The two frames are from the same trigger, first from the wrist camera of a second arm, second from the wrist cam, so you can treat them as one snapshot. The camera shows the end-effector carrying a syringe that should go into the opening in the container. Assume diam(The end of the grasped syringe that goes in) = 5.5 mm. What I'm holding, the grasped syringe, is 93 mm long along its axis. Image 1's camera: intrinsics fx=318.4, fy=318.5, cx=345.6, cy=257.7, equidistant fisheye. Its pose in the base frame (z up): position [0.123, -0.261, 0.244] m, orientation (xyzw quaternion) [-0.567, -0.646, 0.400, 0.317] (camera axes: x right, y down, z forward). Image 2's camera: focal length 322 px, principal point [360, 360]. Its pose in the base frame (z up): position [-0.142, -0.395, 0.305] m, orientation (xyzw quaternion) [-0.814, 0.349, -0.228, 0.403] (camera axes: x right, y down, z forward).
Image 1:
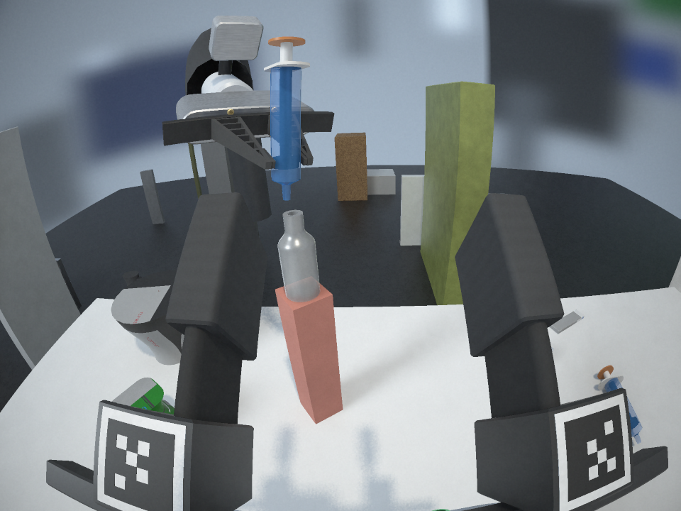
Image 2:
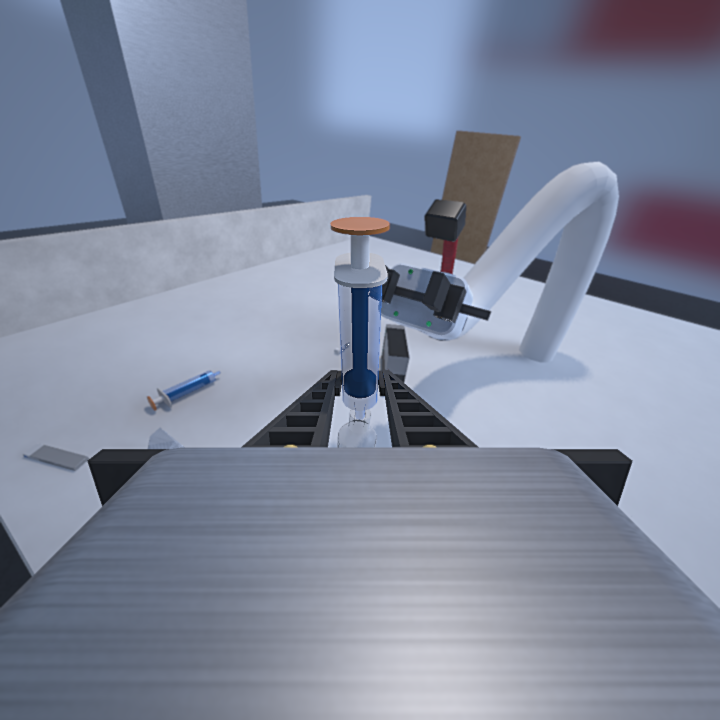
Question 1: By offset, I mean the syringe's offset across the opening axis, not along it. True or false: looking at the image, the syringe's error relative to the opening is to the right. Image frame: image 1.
False
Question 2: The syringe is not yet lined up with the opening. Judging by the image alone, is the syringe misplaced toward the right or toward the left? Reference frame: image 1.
Toward the left
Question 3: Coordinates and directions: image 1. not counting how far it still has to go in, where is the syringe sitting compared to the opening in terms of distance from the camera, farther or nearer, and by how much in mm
farther, 8.9 mm
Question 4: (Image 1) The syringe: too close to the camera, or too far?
Too far
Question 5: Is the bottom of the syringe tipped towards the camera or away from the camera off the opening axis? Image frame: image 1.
towards
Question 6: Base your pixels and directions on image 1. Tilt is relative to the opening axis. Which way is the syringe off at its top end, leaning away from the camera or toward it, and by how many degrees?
Away from the camera, 2°
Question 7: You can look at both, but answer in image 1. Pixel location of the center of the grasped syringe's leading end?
[286, 199]
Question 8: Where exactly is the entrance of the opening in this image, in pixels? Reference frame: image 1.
[292, 213]
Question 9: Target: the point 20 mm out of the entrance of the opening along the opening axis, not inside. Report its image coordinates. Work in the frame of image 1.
[288, 179]
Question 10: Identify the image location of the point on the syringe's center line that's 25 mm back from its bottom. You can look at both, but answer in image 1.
[285, 157]
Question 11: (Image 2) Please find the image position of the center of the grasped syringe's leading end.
[360, 416]
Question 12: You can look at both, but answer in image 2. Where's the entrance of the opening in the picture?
[360, 412]
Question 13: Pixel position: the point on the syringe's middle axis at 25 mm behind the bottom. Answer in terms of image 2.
[360, 378]
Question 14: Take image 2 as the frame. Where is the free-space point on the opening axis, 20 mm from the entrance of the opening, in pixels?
[364, 383]
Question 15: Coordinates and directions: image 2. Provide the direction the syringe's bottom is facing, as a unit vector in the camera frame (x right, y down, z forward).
[0.00, 0.82, 0.58]
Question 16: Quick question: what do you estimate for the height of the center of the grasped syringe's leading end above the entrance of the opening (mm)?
6.0
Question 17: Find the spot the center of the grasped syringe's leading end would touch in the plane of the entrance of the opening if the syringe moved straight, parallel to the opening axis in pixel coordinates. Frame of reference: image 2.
[358, 424]
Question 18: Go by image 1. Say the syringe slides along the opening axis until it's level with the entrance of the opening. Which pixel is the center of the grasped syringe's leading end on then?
[287, 208]
